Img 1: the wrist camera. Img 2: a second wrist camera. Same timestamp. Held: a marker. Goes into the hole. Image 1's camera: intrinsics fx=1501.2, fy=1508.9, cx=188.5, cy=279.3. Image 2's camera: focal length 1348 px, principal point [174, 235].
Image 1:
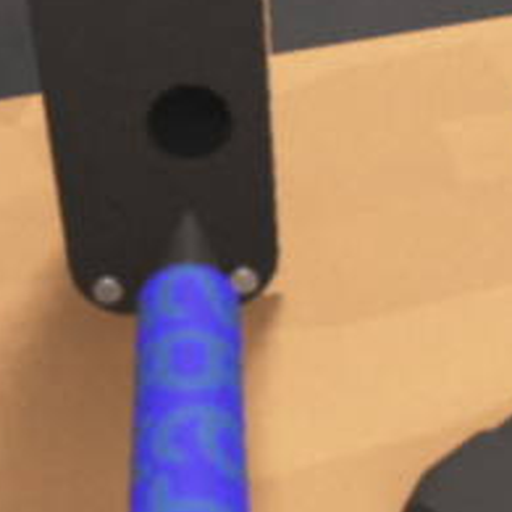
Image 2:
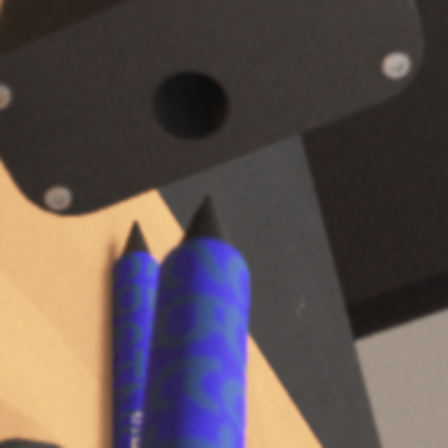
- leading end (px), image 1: [188, 215]
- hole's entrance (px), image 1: [189, 124]
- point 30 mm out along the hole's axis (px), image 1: [189, 242]
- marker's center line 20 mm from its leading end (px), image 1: [188, 317]
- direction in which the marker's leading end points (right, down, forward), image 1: [0.00, -0.59, 0.81]
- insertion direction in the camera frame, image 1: [0.00, -0.56, 0.83]
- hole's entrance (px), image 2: [189, 107]
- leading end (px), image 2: [208, 198]
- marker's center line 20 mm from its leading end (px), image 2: [202, 285]
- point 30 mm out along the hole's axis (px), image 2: [186, 210]
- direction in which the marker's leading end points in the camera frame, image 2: [0.06, -0.56, 0.83]
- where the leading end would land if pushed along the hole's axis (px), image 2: [208, 100]
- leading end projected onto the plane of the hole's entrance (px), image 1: [188, 104]

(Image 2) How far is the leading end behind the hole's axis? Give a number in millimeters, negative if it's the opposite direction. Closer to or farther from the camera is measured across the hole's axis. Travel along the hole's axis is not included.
-1.3

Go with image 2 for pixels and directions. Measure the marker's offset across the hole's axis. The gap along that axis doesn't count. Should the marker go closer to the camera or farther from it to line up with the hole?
Farther

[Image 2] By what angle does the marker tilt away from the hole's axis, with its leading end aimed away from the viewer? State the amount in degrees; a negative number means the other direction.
-1

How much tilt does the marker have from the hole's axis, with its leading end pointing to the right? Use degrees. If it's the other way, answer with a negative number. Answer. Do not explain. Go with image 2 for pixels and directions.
2

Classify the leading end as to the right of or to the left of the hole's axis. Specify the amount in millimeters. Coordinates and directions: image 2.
right, 2.9 mm

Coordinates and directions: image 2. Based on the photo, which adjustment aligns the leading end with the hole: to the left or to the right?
left
